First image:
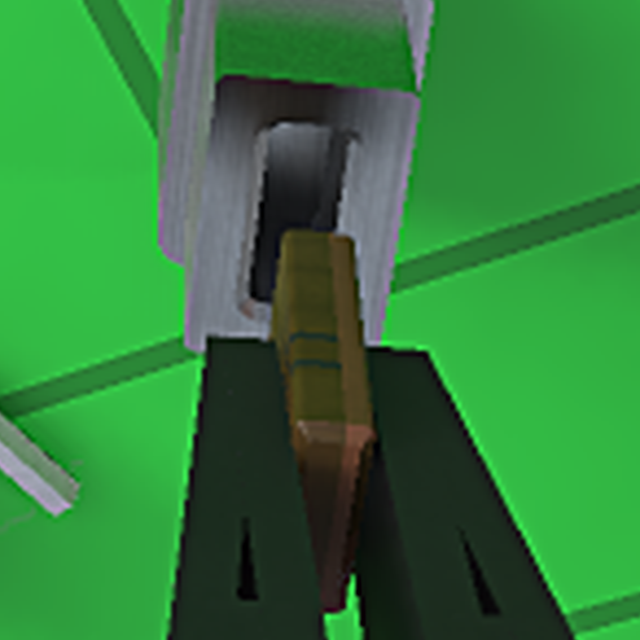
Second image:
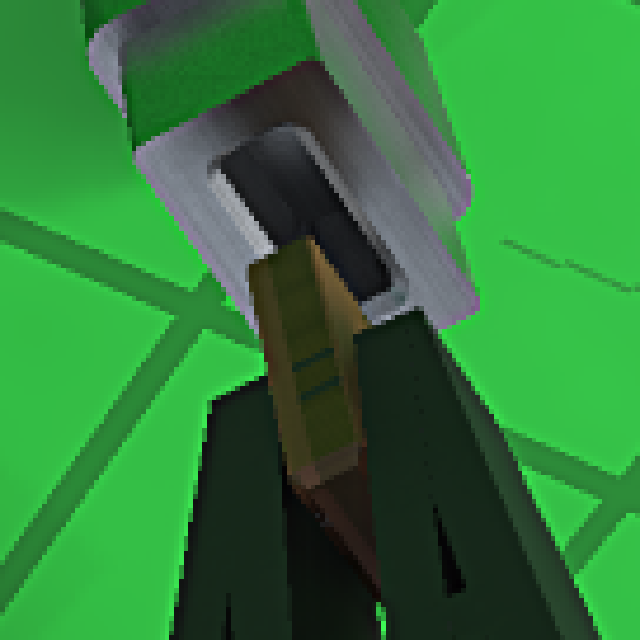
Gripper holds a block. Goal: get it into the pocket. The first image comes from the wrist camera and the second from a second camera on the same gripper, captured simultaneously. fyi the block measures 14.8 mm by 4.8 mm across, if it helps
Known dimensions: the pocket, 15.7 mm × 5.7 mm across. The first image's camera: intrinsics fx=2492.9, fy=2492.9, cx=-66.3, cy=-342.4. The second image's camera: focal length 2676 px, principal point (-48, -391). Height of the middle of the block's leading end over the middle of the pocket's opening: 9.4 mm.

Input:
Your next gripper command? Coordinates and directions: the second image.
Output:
It's lined up and straight, so push it straight in.
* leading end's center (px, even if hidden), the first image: (305, 313)
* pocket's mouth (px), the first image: (298, 225)
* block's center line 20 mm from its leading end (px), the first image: (321, 526)
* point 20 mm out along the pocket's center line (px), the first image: (312, 417)
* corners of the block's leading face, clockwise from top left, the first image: (293, 231), (342, 236), (317, 393), (270, 388)
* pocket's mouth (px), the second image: (309, 232)
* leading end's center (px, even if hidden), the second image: (329, 322)
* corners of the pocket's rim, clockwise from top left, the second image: (215, 168), (290, 129), (402, 293), (328, 331)
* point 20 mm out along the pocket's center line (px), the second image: (360, 438)
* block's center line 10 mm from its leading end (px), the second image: (356, 430)
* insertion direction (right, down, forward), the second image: [-0.03, -0.40, 0.92]
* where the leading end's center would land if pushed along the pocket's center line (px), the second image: (307, 230)
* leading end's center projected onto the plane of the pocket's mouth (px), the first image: (299, 228)
